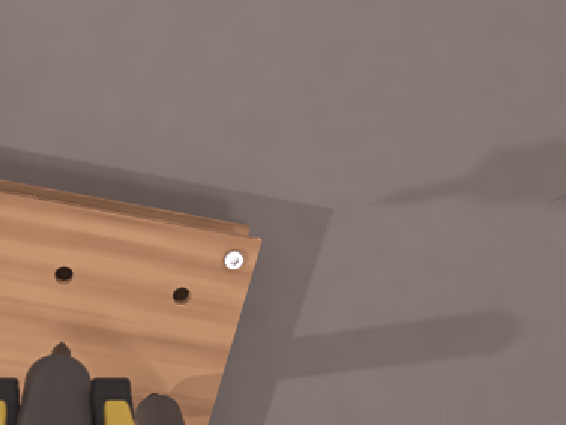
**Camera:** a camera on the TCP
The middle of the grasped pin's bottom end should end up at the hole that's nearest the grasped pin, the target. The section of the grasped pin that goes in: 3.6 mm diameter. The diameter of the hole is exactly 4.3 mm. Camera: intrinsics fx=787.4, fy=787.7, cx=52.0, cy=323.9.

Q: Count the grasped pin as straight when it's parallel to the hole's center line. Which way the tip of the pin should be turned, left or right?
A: It should be turned to the left.

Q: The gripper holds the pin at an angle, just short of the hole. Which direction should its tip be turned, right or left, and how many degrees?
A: Left, 3 degrees

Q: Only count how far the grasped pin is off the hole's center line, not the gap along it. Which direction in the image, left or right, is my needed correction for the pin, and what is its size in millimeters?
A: Right, 0.9 mm

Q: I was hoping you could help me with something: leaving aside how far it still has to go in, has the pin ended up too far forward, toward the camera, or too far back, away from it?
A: back

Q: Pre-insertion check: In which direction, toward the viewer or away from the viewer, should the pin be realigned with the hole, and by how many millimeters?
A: Toward the viewer, 0.9 mm

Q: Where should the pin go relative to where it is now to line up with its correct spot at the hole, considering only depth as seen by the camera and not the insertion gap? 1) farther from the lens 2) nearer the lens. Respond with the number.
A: 2
